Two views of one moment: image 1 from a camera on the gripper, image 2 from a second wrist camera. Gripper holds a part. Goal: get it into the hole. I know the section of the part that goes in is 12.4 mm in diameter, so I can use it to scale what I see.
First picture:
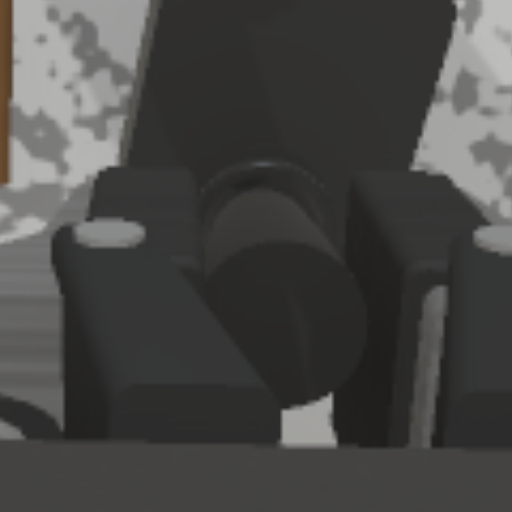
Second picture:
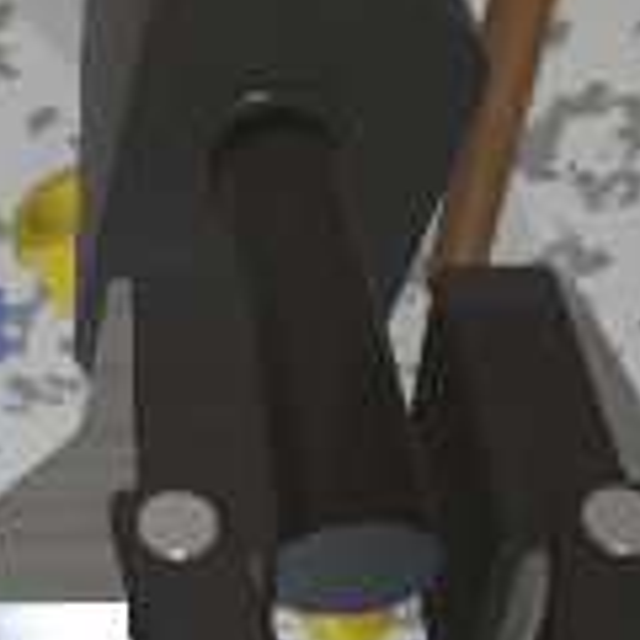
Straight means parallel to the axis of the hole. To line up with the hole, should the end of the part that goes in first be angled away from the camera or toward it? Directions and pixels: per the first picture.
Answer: toward

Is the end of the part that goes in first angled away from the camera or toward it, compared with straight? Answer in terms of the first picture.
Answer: away
